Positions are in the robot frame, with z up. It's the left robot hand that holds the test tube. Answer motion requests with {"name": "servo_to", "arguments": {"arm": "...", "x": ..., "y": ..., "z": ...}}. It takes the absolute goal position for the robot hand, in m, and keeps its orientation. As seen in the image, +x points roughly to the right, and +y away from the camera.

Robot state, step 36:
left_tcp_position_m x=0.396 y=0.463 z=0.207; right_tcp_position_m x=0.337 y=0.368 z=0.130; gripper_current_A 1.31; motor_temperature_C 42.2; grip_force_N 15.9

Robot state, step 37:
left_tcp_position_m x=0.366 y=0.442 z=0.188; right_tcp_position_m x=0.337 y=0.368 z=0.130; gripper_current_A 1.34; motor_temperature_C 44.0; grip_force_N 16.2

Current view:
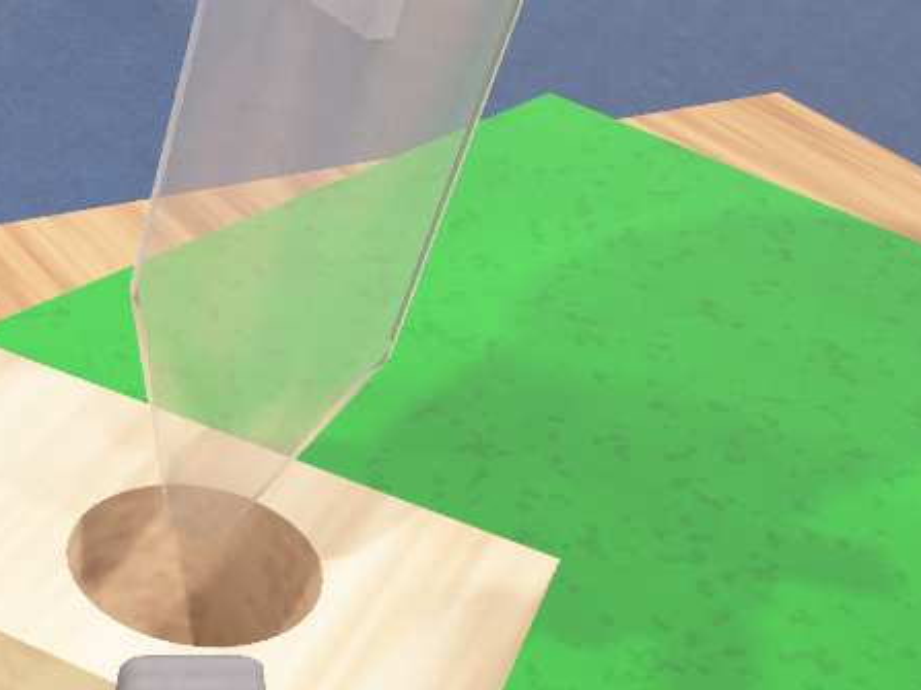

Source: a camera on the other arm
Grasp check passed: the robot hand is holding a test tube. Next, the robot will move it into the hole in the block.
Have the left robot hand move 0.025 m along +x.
{"name": "servo_to", "arguments": {"arm": "left", "x": 0.391, "y": 0.442, "z": 0.188}}
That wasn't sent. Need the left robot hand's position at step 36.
x=0.396 y=0.463 z=0.207
